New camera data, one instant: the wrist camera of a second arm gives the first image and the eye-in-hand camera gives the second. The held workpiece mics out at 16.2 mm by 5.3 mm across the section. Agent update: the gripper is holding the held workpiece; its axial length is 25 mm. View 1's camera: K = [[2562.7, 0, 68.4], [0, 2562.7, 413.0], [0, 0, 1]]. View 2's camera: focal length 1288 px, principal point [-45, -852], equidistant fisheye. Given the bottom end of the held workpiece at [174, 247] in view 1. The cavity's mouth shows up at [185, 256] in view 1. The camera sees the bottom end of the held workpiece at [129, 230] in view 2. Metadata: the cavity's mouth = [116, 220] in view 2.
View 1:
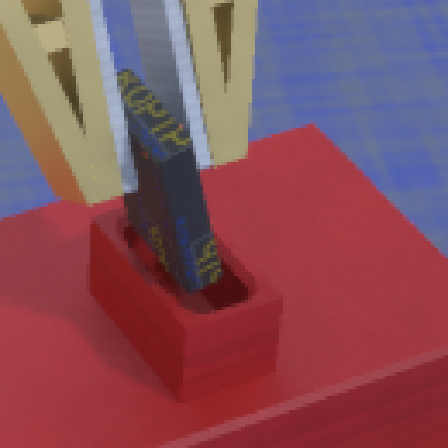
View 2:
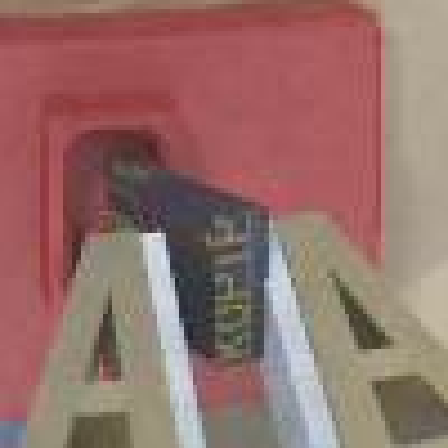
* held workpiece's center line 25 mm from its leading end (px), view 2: [240, 287]
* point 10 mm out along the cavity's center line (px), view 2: [128, 249]
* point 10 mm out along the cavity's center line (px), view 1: [190, 195]
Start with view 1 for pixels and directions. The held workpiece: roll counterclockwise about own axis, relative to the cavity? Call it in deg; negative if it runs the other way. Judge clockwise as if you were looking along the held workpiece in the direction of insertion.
0
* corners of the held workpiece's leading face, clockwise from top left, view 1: [126, 219], [161, 199], [224, 276], [188, 296]
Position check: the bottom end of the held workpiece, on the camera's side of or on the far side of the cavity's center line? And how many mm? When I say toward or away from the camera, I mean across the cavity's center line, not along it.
far side, 0.1 mm
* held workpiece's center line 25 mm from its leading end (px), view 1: [142, 115]
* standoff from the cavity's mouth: 1.2 mm
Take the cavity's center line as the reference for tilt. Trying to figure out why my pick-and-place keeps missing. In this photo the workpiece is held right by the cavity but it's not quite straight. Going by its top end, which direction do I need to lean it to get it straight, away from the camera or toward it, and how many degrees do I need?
Away from the camera, 11°
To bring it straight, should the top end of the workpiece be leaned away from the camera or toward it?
Lean it 11 degrees away from the camera.
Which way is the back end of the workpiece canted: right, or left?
It's canted left.
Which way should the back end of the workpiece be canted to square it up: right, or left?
It should be canted right.
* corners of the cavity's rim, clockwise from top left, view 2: [71, 139], [161, 134], [160, 297], [71, 303]
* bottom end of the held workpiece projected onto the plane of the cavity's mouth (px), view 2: [127, 227]
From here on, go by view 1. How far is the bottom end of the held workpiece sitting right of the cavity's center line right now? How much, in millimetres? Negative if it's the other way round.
-1.5
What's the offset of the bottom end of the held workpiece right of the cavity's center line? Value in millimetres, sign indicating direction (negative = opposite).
-1.5
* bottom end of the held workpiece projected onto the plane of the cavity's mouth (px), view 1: [174, 254]
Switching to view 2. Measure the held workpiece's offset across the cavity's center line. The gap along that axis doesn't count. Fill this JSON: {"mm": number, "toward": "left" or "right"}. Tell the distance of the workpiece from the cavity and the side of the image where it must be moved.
{"mm": 0.8, "toward": "left"}
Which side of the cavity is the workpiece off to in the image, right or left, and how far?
Right, 0.8 mm
